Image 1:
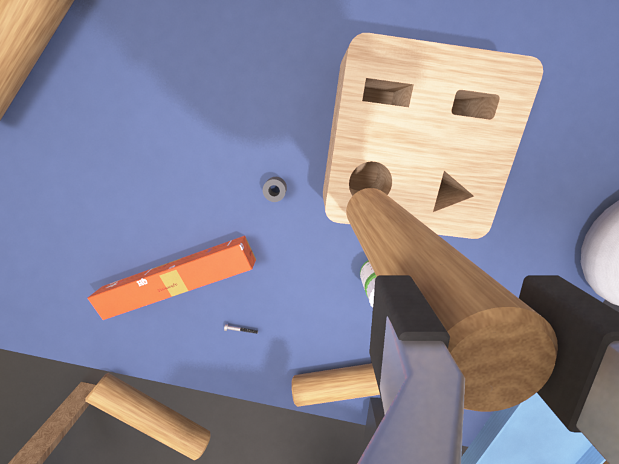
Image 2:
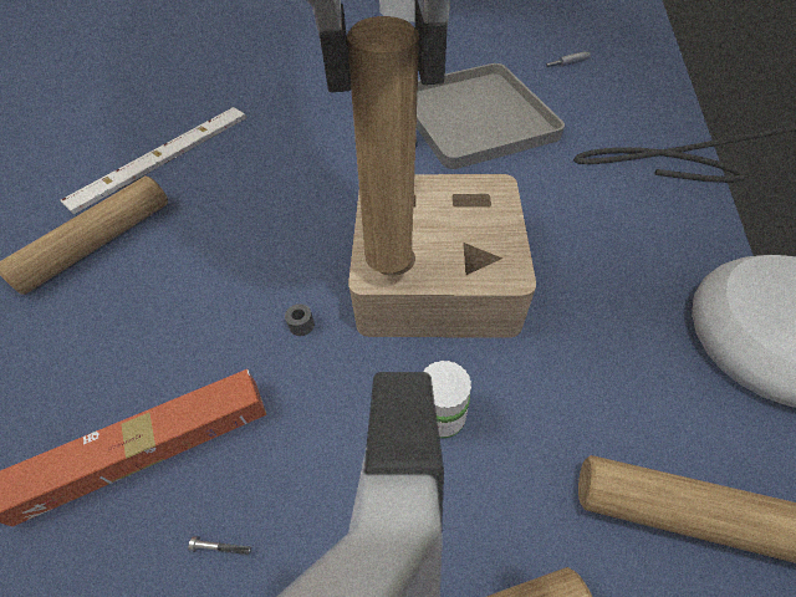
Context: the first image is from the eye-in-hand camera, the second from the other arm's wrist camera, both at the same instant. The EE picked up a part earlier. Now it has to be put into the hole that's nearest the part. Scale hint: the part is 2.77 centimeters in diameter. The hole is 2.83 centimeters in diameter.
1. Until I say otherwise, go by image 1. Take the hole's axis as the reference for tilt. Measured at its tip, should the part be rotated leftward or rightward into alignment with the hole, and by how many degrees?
Rightward, 2°

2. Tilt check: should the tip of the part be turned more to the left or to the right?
right

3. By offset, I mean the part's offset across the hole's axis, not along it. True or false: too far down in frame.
True

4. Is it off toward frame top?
No

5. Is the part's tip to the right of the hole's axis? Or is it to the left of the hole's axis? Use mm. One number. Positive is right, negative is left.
-4

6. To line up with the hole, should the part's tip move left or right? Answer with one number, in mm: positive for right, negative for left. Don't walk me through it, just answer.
4
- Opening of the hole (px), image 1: (370, 183)
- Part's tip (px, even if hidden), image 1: (368, 209)
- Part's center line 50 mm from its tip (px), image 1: (391, 238)
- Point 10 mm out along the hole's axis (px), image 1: (373, 186)
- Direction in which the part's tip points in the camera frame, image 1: [-0.03, -0.32, 0.95]
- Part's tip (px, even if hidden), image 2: (388, 257)
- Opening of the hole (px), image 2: (393, 258)
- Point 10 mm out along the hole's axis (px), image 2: (392, 247)
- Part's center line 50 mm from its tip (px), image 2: (386, 191)
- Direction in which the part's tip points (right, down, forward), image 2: [0.00, 0.61, 0.79]
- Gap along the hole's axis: 16 mm
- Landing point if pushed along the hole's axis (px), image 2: (389, 274)
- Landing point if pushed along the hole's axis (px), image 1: (363, 203)

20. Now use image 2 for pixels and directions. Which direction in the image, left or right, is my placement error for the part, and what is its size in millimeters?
Left, 3 mm
